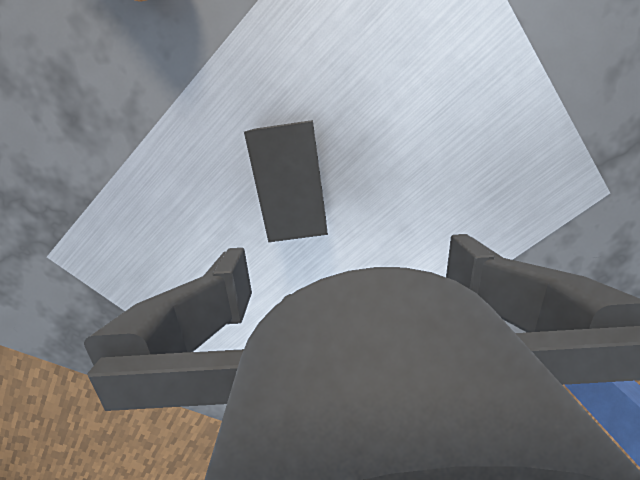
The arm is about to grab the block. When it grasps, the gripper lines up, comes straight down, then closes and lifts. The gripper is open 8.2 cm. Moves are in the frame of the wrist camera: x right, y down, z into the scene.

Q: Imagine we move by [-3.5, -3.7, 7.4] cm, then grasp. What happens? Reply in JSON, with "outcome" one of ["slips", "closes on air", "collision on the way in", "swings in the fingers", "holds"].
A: {"outcome": "holds"}
